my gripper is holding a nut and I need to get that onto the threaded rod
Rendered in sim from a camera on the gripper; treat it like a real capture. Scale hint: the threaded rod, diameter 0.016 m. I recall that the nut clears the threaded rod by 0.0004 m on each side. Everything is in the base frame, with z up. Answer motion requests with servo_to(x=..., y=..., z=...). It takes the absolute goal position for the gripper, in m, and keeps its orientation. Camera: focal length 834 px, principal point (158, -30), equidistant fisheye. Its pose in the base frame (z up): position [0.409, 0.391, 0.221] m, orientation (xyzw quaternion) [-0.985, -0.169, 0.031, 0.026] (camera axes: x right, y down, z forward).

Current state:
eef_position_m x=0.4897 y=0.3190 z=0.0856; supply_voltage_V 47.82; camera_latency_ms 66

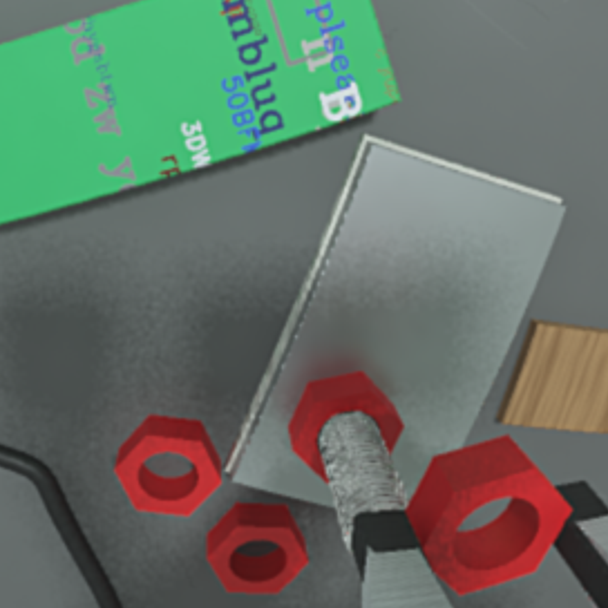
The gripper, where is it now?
x=0.4897 y=0.3190 z=0.0856
